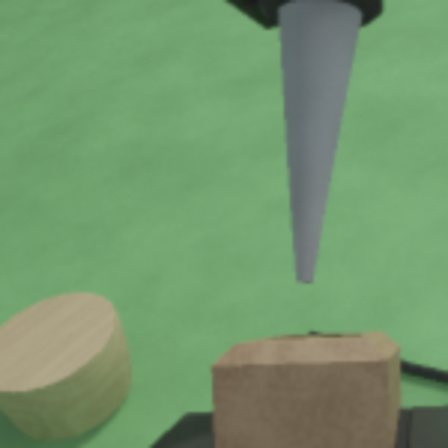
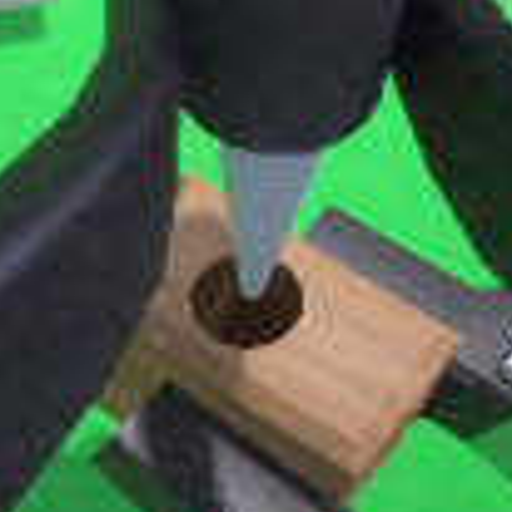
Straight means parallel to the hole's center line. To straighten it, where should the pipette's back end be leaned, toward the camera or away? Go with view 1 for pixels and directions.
It should be leaned toward the camera.
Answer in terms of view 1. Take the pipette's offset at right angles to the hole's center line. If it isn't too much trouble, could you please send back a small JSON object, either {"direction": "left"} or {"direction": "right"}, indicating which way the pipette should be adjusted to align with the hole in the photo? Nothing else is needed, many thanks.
{"direction": "right"}
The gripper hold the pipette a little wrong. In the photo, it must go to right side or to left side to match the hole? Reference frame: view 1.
Right side
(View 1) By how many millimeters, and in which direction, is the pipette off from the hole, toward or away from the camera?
0.9 mm toward the camera
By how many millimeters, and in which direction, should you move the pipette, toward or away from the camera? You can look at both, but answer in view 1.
0.9 mm away from the camera
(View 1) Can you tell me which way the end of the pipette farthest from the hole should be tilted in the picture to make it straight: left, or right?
Left
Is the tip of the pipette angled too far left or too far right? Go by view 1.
Too far left
